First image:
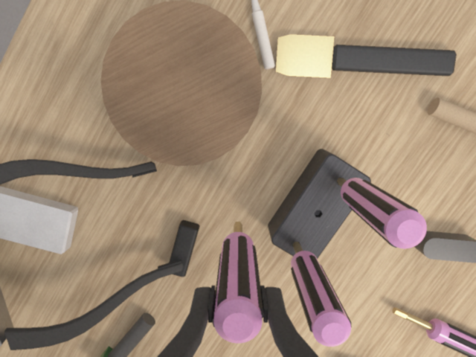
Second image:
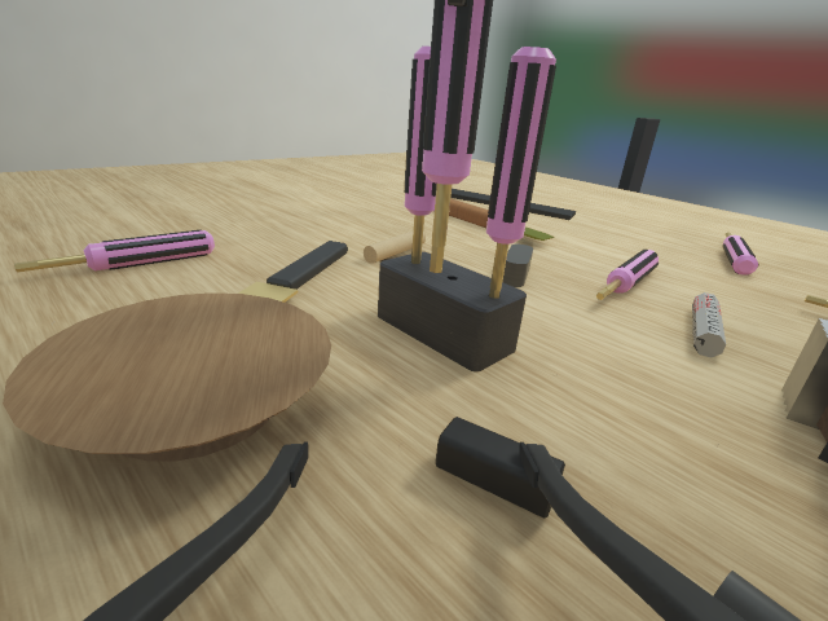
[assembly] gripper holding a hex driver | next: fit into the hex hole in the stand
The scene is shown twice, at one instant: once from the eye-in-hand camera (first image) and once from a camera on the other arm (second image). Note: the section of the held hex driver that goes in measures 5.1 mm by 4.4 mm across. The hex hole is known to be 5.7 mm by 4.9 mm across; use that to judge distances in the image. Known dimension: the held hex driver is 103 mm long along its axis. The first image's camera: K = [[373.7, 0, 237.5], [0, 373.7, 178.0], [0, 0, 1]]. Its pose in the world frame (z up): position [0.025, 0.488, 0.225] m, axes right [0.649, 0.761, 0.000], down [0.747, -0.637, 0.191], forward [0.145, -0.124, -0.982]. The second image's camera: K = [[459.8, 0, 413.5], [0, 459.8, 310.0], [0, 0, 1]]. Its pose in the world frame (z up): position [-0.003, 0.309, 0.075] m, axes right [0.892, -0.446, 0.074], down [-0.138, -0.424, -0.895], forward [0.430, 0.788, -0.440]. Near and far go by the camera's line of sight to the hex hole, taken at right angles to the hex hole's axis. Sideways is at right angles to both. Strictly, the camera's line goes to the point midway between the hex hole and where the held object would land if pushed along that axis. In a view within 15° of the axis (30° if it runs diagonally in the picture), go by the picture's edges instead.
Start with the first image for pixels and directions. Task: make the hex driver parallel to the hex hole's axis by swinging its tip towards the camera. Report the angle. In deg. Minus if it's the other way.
0
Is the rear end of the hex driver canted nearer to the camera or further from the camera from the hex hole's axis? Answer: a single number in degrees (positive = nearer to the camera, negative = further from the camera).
0
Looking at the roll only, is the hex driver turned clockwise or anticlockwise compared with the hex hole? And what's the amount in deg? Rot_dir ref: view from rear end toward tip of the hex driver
Can't tell exactly from this view: somewhere between 3° clockwise and 27° anticlockwise. I'd look again from closer, or from another side.
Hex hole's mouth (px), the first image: [318, 213]
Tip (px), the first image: [238, 224]
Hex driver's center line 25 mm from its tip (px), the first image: [238, 239]
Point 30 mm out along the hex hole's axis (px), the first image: [329, 228]
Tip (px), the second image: [435, 271]
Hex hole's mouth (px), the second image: [452, 278]
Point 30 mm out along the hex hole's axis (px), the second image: [459, 217]
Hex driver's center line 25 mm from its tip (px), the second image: [442, 202]
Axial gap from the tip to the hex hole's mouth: 22 mm
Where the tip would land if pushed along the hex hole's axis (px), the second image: [430, 325]
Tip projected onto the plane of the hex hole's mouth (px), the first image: [238, 214]
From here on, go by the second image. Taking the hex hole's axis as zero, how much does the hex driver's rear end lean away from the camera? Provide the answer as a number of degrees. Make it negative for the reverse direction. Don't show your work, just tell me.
0
